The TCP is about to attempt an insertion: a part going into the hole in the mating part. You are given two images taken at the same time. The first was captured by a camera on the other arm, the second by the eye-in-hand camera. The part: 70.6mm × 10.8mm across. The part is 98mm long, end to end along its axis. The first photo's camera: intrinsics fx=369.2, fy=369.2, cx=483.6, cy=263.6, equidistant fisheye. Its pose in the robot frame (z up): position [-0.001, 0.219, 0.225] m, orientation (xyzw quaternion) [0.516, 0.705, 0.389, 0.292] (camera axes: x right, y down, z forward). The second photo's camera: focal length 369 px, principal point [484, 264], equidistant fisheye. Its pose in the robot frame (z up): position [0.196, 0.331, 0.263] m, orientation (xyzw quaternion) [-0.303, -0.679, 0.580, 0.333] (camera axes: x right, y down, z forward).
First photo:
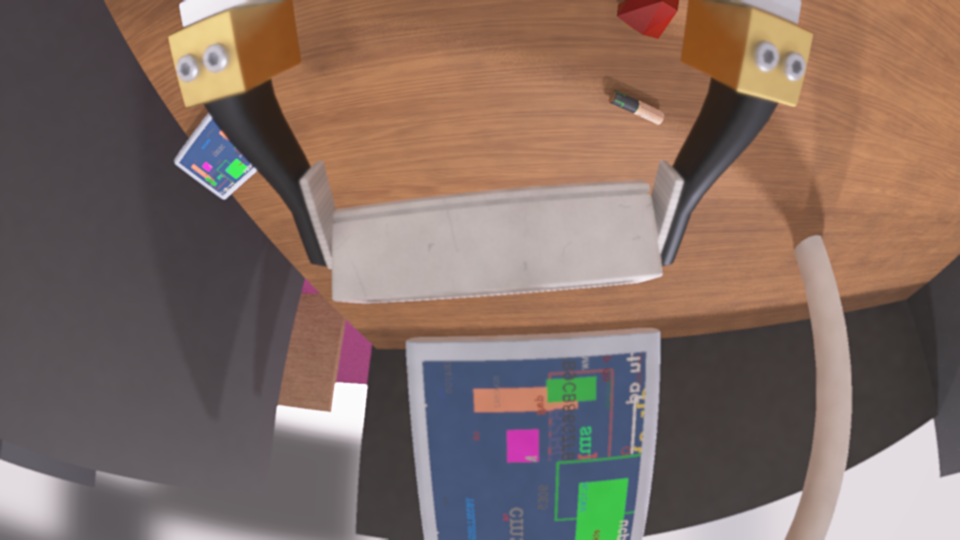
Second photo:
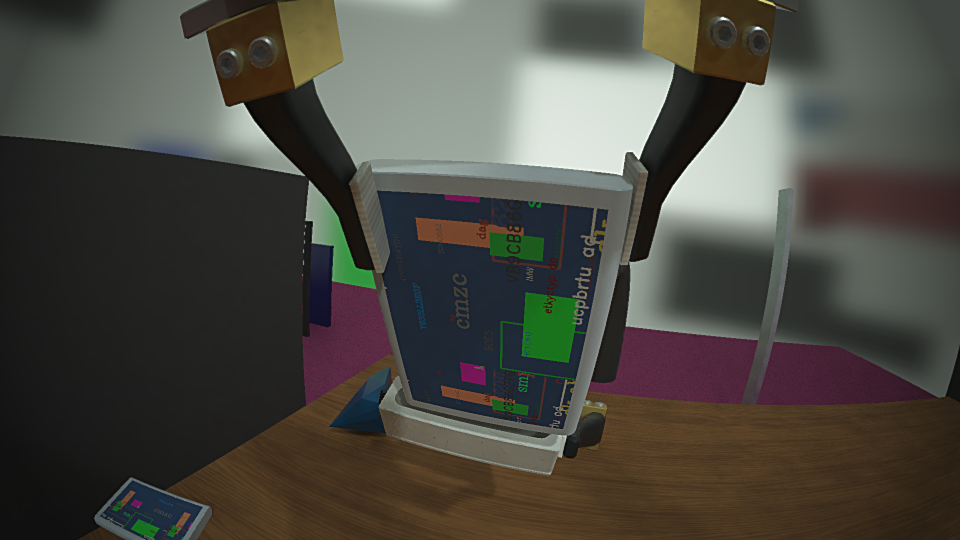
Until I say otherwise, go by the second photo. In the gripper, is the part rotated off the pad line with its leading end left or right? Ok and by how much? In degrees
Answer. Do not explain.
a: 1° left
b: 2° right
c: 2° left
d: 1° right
c
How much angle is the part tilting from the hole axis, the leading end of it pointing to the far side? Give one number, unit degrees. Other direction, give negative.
+3
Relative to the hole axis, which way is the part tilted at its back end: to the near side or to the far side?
near side
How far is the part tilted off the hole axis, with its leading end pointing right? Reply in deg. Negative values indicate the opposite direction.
+3
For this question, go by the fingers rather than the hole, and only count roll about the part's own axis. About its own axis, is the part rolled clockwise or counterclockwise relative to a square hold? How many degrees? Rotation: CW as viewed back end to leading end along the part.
clockwise, 13°
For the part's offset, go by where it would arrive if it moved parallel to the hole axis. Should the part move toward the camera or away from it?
away
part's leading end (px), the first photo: [534, 336]
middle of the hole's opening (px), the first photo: [495, 292]
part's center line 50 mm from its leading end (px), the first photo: [535, 496]
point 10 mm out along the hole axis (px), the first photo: [498, 332]
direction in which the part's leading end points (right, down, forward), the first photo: [-0.04, -1.00, 0.06]
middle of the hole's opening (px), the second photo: [471, 412]
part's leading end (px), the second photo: [488, 411]
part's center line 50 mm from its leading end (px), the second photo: [486, 320]
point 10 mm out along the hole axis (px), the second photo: [471, 398]
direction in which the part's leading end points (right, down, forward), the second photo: [0.02, 0.83, 0.55]
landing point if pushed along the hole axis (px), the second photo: [487, 428]
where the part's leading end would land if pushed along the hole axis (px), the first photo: [530, 291]
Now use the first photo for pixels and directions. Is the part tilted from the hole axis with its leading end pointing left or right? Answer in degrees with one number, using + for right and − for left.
+2
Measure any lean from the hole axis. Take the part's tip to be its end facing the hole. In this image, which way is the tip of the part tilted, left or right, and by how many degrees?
Right, 2 degrees
